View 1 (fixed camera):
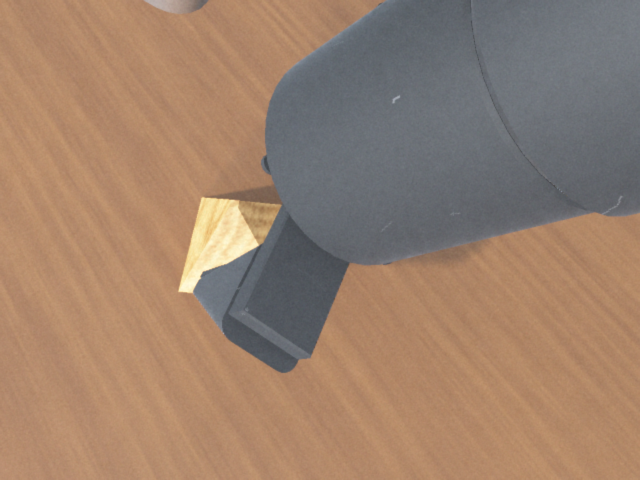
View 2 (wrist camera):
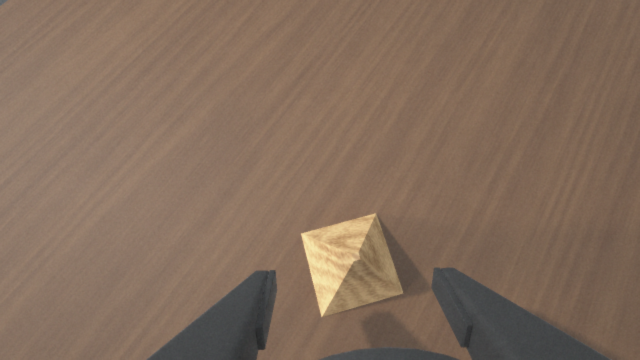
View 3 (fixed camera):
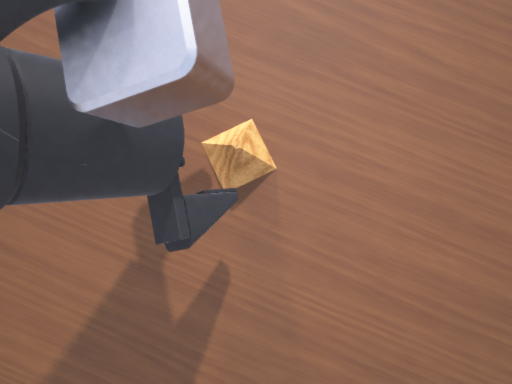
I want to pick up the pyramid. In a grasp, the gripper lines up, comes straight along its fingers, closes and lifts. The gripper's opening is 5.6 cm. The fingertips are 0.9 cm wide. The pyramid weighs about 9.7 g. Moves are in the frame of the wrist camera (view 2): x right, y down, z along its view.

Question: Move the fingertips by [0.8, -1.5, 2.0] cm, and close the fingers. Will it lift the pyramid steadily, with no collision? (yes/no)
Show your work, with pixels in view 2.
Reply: Open fingertips: [301, 228] and [431, 226]
Their height above the table: 2.1 cm
Way in: clear.
The fingers overlap it by 1.4 cm from their tips.
They only catch its edge, so the first finger pushes it aside.
Answer: no
